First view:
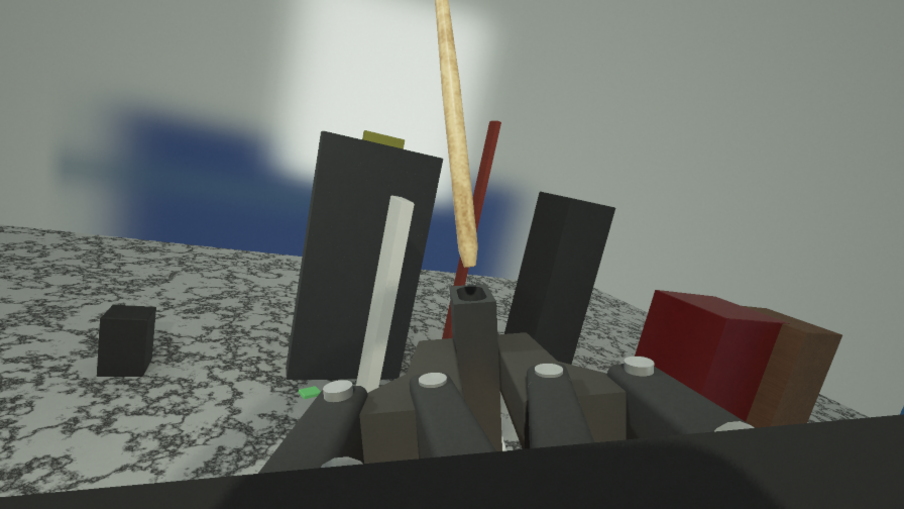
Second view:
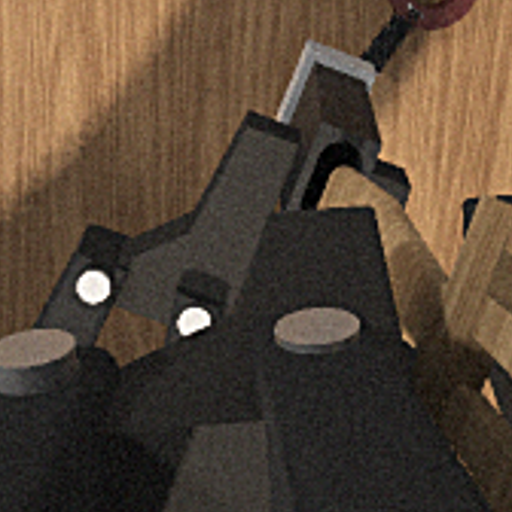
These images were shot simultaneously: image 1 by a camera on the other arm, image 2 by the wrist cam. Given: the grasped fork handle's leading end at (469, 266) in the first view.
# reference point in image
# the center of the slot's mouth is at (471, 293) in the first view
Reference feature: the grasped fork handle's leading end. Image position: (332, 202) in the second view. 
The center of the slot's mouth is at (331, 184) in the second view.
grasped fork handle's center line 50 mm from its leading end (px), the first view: (446, 45)
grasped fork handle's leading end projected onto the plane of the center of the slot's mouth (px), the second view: (330, 186)
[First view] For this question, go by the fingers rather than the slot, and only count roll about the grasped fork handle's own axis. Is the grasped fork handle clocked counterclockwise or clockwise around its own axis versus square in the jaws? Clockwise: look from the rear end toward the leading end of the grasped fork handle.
clockwise
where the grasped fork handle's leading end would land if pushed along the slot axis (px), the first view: (471, 293)
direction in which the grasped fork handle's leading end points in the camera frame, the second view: [-0.10, 0.09, 0.99]
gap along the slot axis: 6.1 mm
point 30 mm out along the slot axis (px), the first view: (464, 154)
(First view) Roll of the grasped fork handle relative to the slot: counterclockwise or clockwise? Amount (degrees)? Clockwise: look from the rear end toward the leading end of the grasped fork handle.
clockwise, 2°
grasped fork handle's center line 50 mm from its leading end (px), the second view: (384, 260)
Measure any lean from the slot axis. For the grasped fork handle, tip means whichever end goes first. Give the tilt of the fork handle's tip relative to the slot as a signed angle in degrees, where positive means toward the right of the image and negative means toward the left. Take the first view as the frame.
+3°
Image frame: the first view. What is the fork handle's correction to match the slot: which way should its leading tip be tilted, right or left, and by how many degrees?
Left, 3 degrees
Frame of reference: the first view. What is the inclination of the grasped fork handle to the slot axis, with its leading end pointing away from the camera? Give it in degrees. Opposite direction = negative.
-13
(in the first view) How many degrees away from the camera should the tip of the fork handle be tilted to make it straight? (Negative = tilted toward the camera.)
13°
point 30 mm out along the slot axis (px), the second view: (342, 271)
